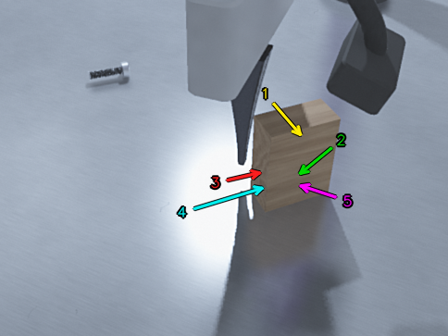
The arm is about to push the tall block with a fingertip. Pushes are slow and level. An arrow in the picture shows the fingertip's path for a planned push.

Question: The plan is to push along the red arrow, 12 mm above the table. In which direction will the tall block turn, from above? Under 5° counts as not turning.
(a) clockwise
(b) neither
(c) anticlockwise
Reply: a
